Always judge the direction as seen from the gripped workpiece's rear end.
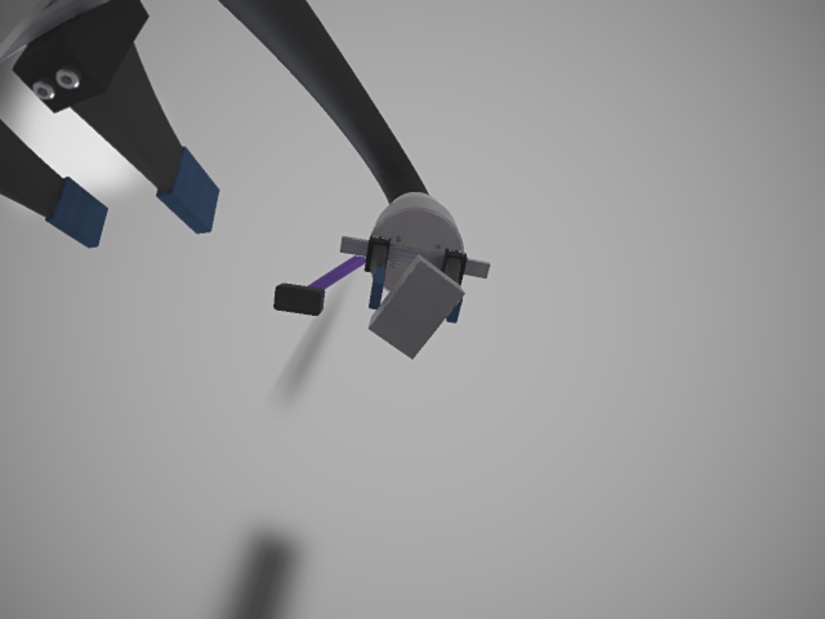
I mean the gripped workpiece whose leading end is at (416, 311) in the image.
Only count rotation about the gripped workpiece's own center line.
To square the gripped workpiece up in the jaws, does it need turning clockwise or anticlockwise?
Clockwise
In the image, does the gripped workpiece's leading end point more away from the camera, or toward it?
Toward
